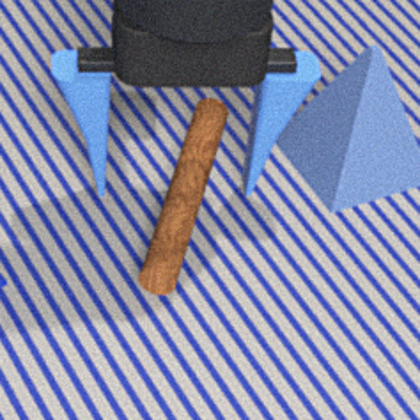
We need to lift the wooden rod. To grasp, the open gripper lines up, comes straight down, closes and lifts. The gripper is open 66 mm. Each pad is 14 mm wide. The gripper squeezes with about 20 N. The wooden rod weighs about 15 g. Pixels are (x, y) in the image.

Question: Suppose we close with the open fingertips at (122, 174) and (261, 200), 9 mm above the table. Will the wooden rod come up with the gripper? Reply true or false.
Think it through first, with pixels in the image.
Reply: Way in: clear.
The fingers overlap it by 8 mm from their tips.
Width at the pads: 16 mm
Once gripped, the pads press on it about 5° from head-on.
Weight: about 15 g
Center of mass: (186, 191), 3 mm horizontally from the middle of where it's gripped
The pads can hold that.
Answer: true
